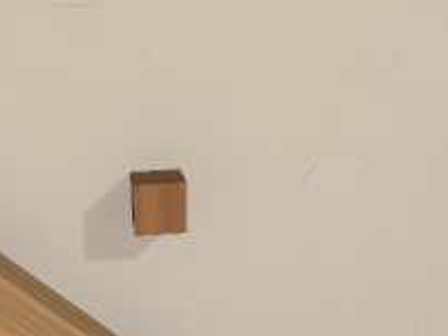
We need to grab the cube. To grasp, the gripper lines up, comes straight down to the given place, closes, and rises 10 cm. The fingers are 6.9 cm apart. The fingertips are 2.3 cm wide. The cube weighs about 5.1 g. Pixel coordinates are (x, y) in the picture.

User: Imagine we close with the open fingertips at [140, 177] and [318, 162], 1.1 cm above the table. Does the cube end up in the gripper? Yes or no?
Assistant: No
